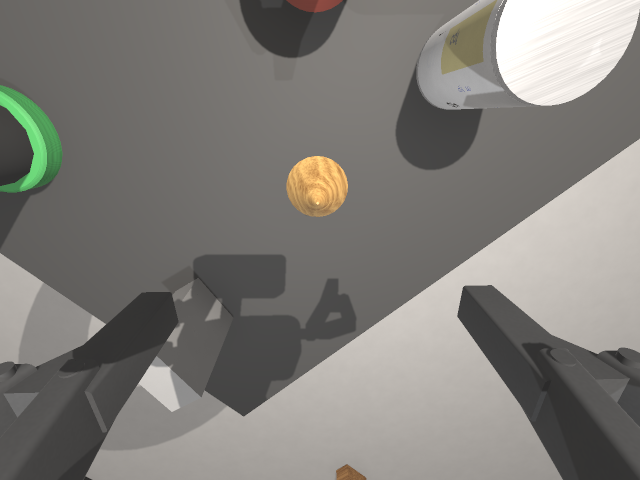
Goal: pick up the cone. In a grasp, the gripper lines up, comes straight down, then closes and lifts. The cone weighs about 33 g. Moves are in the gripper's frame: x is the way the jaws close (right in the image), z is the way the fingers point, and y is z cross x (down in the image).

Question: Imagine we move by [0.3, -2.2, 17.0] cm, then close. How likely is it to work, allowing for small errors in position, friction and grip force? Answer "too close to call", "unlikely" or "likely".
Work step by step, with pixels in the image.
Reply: Open fingertips: [262, 163] and [376, 161]
Their height above the table: 3.6 cm
Way in: clear.
Between the pads: nothing. They close 1.2 cm to the side of it.
Answer: unlikely

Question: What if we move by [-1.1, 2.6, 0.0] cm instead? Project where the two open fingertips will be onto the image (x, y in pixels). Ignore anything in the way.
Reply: [160, 368] and [418, 362]

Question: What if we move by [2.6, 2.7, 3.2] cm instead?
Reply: [272, 313] and [475, 309]

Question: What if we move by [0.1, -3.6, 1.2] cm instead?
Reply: [170, 194] and [464, 189]

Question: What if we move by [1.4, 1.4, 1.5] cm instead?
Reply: [233, 312] and [471, 307]
